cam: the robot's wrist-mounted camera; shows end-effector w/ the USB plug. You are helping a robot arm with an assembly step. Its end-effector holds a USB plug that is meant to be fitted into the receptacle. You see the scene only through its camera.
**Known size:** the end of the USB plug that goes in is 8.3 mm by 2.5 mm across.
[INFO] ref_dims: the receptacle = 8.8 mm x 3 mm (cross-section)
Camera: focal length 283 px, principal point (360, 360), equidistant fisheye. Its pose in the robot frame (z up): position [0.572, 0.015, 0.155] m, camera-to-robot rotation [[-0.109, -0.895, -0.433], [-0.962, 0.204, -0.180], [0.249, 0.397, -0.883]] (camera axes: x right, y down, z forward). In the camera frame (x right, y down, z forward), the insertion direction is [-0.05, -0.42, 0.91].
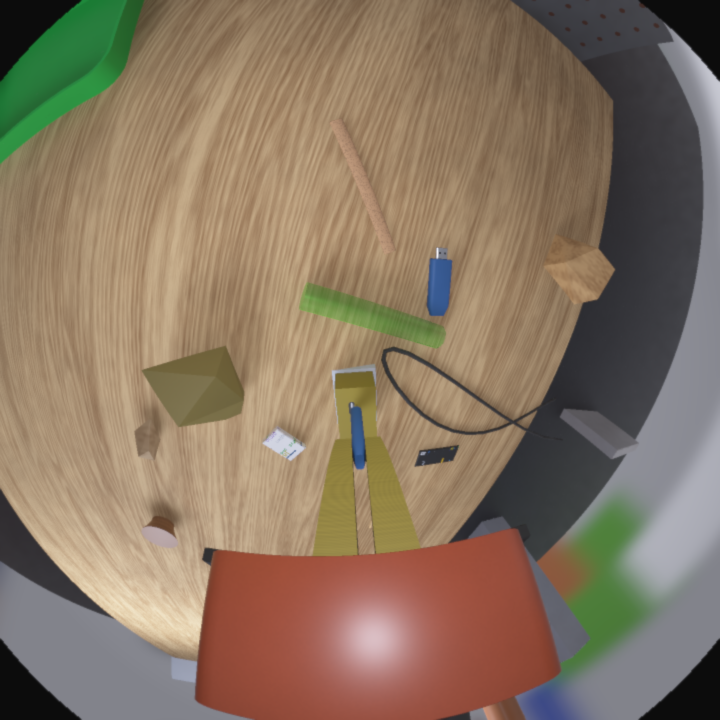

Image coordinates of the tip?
(355, 409)
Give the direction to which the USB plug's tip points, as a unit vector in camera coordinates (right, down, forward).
[-0.05, -0.42, 0.91]
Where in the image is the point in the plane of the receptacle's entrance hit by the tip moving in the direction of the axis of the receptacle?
(355, 408)
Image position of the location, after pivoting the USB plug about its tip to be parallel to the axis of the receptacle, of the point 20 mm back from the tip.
(357, 431)
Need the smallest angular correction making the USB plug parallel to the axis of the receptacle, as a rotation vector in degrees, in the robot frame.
[0, 0, 0]
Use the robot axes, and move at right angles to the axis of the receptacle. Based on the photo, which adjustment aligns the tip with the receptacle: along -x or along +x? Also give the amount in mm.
0 mm
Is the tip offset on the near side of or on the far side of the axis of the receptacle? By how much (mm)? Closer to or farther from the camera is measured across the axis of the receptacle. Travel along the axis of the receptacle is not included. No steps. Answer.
0 mm
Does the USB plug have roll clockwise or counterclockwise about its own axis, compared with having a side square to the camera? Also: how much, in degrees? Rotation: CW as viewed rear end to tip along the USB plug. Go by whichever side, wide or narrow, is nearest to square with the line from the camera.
0°
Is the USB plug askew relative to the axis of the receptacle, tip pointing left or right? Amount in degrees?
0°
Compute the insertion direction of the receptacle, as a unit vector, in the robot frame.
[-0.01, -0.20, -0.98]
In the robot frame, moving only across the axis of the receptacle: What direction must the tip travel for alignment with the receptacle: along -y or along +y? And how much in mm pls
2 mm +y
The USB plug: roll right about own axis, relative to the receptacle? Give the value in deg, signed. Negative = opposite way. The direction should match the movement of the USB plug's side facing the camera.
0
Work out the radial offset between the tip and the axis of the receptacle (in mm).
2
